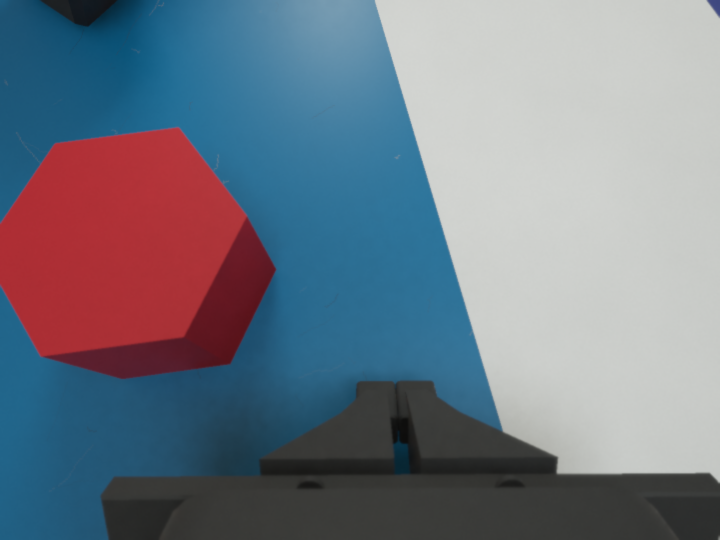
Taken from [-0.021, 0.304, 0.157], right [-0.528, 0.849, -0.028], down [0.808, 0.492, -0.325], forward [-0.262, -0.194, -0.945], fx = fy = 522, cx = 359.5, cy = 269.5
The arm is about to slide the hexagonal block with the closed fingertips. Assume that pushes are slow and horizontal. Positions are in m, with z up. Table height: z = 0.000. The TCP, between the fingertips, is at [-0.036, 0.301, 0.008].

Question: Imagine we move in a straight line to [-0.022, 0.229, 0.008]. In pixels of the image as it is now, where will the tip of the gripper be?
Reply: [164, 305]

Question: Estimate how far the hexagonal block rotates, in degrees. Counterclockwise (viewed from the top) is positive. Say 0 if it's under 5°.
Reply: -27

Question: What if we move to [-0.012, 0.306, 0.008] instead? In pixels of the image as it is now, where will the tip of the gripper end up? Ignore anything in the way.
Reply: [365, 481]
